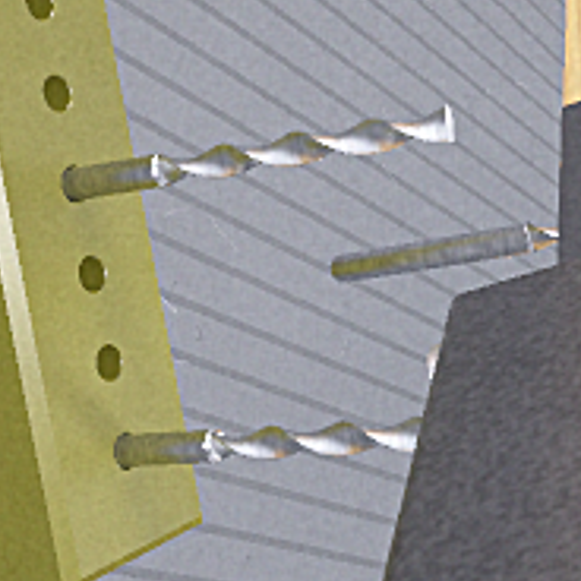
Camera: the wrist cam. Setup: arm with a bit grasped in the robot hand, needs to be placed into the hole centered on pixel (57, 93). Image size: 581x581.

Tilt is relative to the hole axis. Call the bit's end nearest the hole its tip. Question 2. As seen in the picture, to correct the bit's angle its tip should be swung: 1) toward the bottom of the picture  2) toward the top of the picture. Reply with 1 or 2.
2
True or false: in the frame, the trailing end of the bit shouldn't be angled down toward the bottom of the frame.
False
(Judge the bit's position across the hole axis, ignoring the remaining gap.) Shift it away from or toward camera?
Toward
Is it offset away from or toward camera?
Away
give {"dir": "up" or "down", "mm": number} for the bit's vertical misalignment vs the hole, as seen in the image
{"dir": "down", "mm": 21}
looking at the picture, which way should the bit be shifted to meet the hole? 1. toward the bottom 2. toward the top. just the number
2
